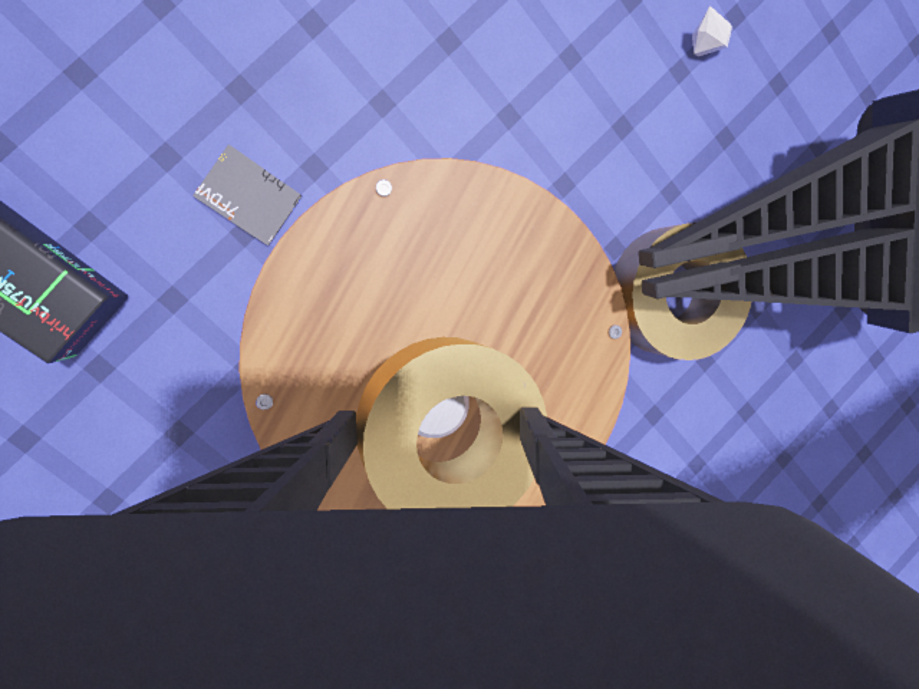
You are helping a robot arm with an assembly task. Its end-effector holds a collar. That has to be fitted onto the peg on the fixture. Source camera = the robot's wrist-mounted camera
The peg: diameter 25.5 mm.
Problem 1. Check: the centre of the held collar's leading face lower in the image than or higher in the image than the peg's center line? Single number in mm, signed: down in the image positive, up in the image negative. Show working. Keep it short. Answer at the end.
Leading end at [442, 422], peg at [436, 406]
Gap along the axis ≈ 9.0 mm
Pushed straight on, it lands at [438, 415]
Its miss has a component of 9.9 px down in the image
Scale that way ≈ 2.66 px/mm
Offset = 9.9 / 2.66 = 3.7 mm
Final answer: 3.7

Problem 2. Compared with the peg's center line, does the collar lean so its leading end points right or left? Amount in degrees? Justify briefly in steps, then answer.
Leading end at [442, 422]
20 mm back along its center line: [460, 440]
If it were straight, that would be at [454, 440]
The difference has a component of 6.2 px right
At about 3.14 px/mm, that's 6.2 / 3.14 = 2.0 mm
Its back end leans asin(2.0 / 20) = 6° that way, so its leading end points left
Final answer: 6 deg left
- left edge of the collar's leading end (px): [355, 430]
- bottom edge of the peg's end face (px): [436, 434]
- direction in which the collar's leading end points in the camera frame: [-0.31, -0.13, 0.94]
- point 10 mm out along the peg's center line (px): [441, 413]
